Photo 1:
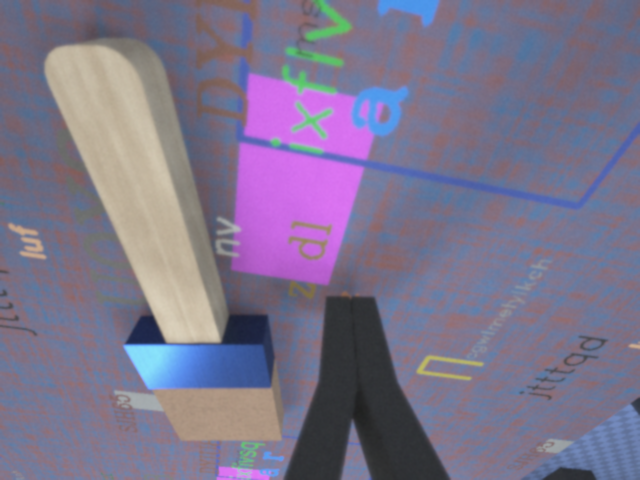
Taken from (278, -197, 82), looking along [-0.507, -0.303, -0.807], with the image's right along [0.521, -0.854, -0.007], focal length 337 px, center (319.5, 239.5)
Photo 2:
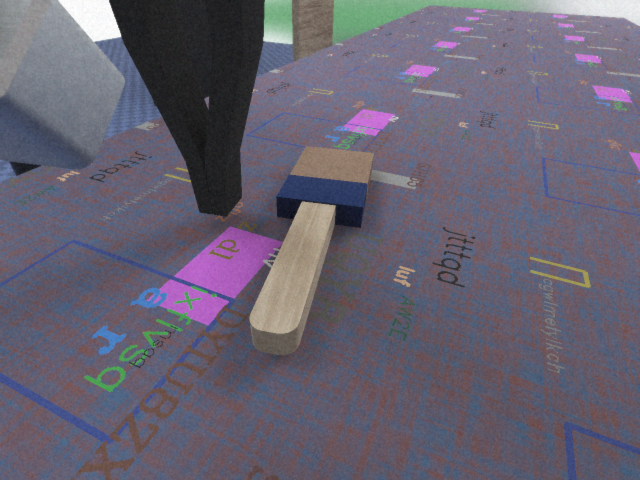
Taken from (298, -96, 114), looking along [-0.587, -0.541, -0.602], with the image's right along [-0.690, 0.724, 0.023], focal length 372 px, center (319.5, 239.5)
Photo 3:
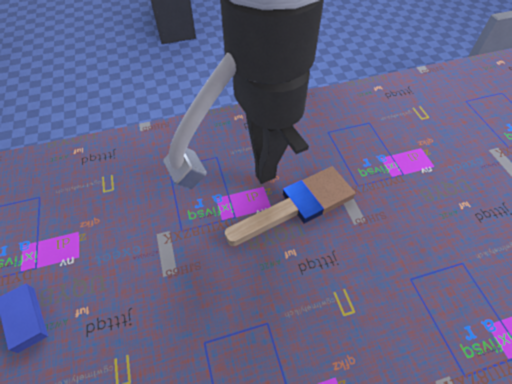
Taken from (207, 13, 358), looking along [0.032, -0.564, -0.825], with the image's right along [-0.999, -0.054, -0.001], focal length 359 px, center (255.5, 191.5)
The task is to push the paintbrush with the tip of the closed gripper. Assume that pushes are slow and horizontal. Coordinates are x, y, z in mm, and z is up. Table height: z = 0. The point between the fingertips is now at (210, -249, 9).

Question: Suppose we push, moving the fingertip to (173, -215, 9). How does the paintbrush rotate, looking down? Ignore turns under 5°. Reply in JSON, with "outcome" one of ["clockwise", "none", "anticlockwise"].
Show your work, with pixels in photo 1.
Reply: The push goes from (348, 318) to (208, 344).
In photo 1, it goes mostly left.
The center of mass is at (203, 340). Projected to the push's height, it's at (201, 346).
The push's line passes through the center of mass.
Pushing left, through the center of mass, slides it with almost no turn.
Answer: {"outcome": "none"}

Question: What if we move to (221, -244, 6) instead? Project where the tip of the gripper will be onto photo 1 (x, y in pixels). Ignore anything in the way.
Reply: (355, 285)
